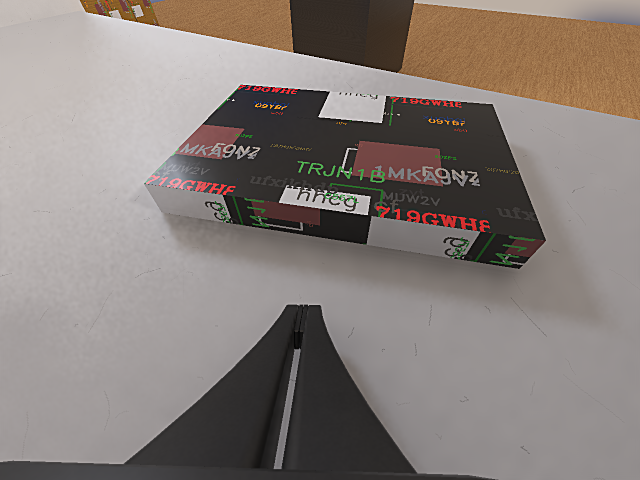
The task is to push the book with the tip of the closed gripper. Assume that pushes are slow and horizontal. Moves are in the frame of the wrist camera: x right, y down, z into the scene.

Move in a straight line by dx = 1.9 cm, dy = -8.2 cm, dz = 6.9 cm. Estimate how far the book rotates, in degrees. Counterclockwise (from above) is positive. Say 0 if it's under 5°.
0

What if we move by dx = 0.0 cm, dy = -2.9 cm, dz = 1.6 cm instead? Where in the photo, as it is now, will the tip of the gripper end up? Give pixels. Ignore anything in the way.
[305, 247]
